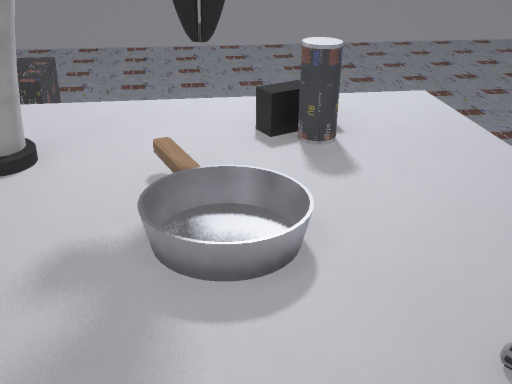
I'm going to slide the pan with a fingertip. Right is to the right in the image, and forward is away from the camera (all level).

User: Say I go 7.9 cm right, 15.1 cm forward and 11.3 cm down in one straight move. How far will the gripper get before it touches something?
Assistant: About 14.0 cm
